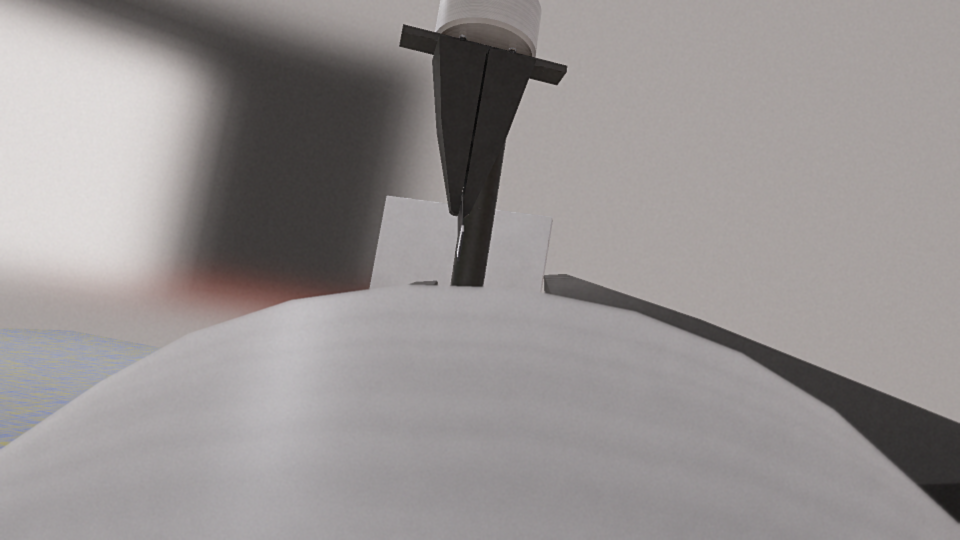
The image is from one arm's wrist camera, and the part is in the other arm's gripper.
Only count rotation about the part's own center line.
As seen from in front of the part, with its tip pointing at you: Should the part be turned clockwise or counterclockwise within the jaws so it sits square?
Clockwise

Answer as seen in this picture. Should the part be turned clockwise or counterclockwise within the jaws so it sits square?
Clockwise
